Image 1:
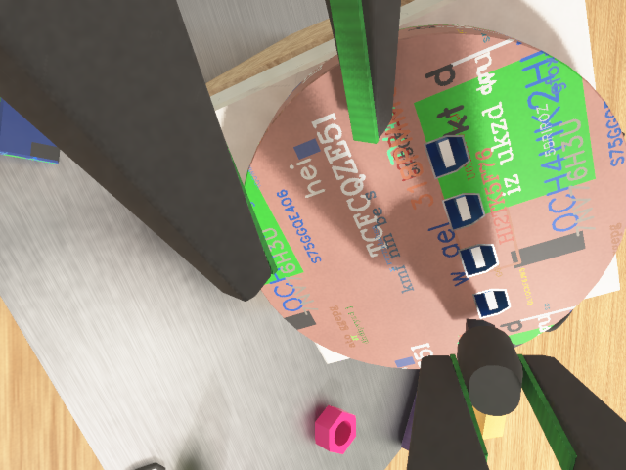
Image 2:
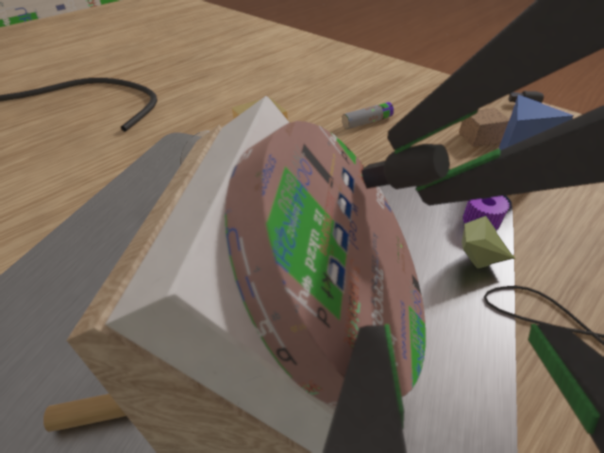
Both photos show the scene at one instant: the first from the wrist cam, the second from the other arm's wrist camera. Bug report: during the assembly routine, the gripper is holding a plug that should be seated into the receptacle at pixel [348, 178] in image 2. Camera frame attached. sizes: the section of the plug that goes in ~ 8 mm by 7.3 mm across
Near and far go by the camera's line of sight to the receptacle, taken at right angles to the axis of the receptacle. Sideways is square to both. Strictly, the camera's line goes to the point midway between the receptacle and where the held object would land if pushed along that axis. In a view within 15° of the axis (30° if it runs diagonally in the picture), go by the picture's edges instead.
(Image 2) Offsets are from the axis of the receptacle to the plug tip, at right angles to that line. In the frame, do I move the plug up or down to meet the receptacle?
up
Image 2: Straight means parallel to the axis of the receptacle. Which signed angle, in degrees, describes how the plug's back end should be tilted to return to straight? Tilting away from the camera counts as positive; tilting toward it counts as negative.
+17°
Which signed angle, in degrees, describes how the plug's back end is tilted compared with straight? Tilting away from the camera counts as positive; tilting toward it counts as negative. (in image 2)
-17°
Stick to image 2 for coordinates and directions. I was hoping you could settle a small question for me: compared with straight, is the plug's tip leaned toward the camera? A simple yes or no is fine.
No
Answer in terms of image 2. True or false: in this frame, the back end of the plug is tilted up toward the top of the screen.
False
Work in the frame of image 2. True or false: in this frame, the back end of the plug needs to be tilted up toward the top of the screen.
True
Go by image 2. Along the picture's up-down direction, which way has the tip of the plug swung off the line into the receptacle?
Upward
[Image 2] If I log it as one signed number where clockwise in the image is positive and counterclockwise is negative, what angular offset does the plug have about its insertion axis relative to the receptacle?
20°
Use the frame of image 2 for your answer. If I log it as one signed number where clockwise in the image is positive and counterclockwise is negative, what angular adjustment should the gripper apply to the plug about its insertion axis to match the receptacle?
-20°
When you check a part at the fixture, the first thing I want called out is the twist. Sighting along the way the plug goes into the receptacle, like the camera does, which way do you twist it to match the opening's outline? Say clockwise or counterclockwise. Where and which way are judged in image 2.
counterclockwise
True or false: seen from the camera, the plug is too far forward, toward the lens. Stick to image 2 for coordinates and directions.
False
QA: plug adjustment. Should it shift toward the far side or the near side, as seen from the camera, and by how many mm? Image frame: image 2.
Near side, 7 mm
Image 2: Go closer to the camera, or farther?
Closer.
